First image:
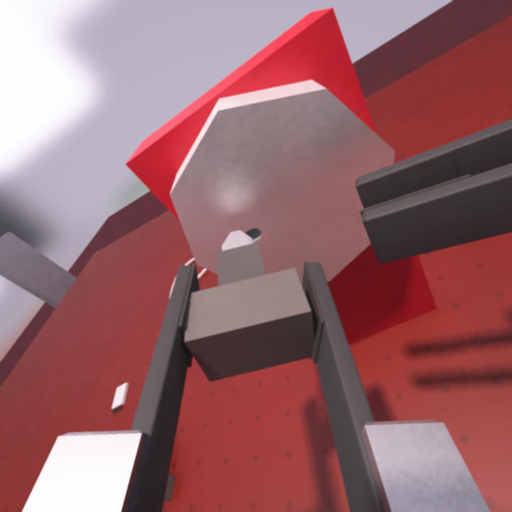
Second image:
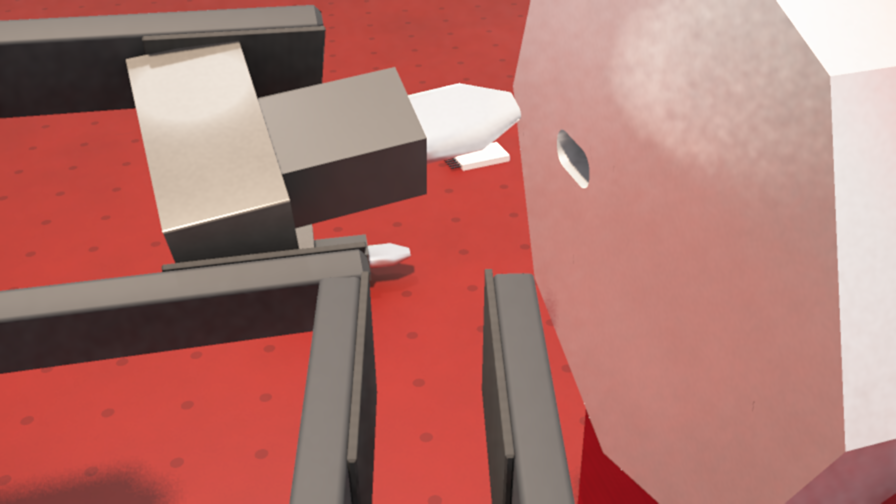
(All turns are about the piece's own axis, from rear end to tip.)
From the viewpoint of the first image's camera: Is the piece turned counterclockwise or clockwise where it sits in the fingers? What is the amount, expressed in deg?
Counterclockwise, 10°
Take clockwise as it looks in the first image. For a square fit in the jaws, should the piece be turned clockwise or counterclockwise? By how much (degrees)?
Clockwise, 10°
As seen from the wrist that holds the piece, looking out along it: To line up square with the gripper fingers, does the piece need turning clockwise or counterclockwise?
Clockwise
